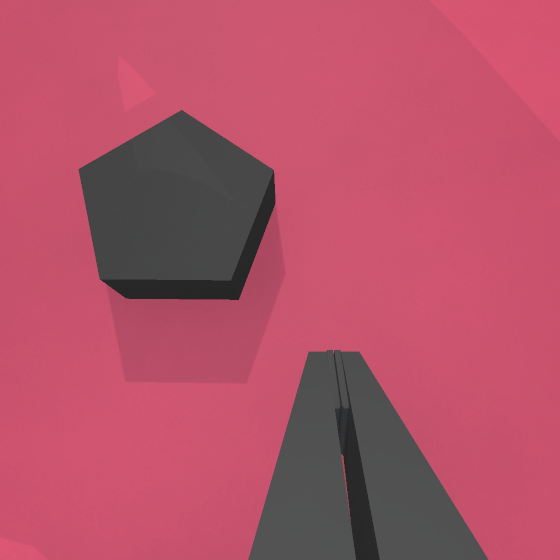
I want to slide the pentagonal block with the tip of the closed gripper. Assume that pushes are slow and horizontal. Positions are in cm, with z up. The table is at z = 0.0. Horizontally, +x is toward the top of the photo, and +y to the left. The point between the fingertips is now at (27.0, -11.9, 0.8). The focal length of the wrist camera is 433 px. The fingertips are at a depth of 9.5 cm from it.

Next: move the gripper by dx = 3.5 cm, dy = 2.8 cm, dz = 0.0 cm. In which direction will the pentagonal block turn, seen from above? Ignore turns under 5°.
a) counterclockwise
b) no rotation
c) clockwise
b

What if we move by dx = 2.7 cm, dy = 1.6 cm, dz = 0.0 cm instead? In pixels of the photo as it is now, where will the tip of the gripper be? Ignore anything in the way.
(260, 259)
